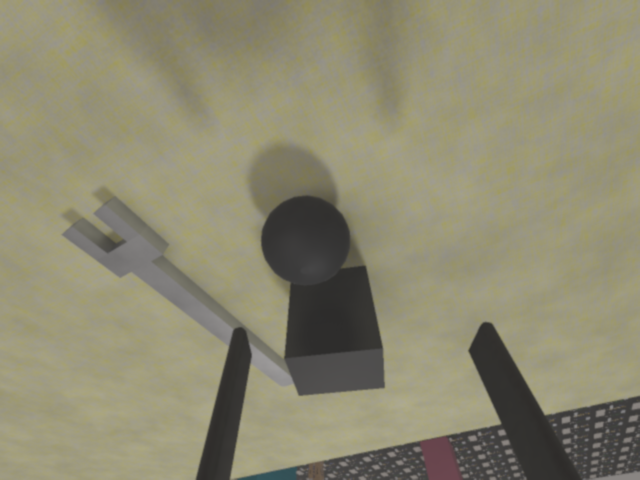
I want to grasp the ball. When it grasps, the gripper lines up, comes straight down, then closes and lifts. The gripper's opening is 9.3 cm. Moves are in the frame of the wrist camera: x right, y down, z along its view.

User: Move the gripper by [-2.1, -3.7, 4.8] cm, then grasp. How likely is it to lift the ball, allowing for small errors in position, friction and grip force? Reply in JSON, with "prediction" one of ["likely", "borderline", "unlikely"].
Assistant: {"prediction": "borderline"}

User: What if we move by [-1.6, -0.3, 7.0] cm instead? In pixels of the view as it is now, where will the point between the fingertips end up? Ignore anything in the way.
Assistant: [322, 298]

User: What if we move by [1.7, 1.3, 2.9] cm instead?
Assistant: [387, 345]

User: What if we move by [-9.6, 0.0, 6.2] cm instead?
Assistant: [193, 306]

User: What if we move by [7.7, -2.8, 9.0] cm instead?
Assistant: [451, 257]

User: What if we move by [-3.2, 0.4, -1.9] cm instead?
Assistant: [278, 367]

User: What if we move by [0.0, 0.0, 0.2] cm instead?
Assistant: [360, 336]

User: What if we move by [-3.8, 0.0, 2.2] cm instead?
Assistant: [277, 323]

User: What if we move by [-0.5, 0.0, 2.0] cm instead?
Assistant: [344, 325]
